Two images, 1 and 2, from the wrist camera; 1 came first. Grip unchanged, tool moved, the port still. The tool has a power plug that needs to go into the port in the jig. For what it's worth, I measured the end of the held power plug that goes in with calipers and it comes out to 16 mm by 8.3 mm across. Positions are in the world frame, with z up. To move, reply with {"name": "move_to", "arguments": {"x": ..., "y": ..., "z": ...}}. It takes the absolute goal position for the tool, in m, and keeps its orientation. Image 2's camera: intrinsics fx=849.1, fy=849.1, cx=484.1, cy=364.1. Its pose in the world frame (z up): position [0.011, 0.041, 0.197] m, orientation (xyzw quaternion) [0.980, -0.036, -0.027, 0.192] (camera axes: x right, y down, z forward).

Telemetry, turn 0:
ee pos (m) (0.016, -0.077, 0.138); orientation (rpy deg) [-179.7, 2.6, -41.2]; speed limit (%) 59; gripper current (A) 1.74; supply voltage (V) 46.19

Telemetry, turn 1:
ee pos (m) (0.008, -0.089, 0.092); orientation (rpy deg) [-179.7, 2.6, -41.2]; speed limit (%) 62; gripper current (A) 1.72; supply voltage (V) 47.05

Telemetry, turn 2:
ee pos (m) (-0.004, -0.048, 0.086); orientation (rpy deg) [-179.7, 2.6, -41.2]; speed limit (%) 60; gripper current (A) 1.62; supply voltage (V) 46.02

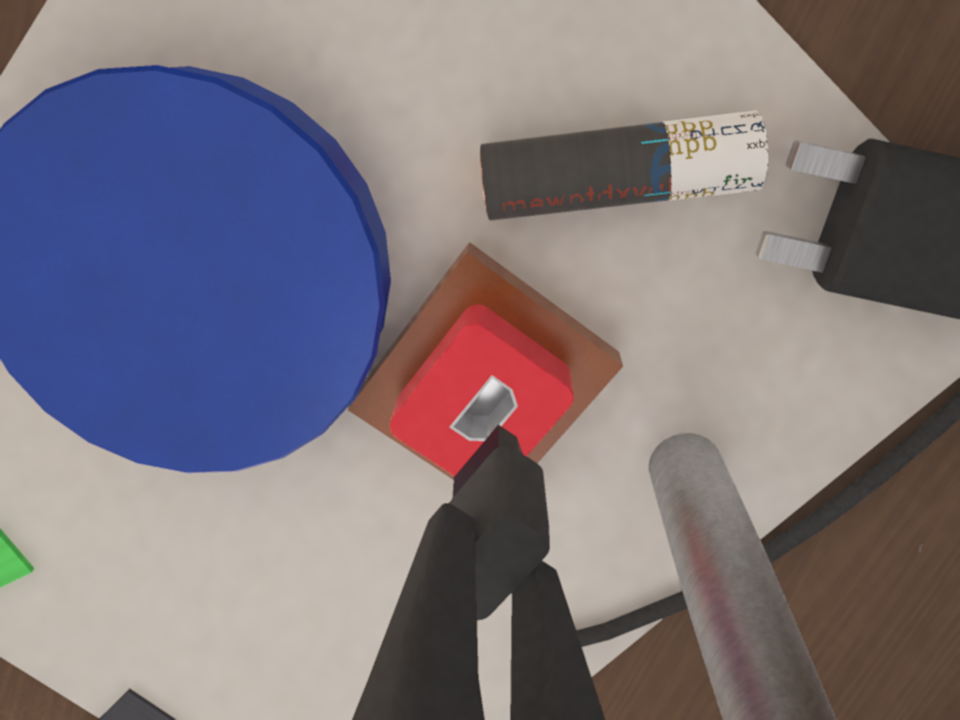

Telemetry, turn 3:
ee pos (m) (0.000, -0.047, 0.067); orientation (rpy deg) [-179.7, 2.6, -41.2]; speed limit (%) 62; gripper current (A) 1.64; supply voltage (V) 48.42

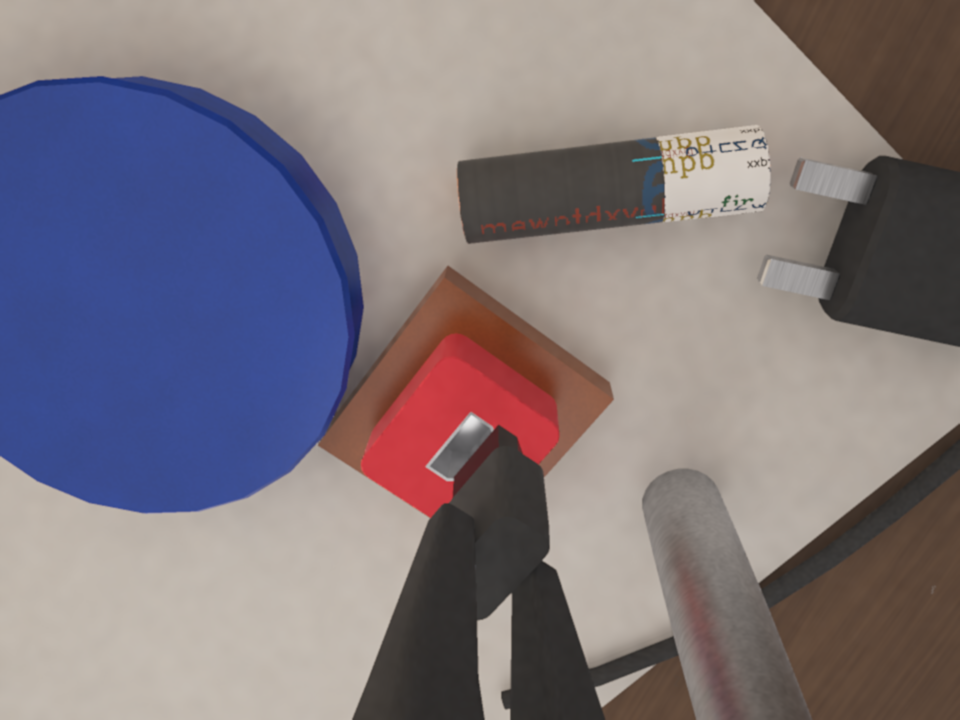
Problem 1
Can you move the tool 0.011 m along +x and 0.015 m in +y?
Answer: {"name": "move_to", "arguments": {"x": 0.011, "y": -0.032, "z": 0.067}}
